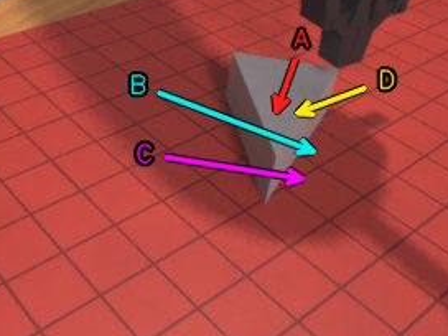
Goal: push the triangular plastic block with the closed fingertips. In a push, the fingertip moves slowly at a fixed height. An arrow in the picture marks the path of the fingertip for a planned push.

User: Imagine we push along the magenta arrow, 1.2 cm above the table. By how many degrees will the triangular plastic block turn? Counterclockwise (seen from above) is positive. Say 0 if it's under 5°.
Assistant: 36
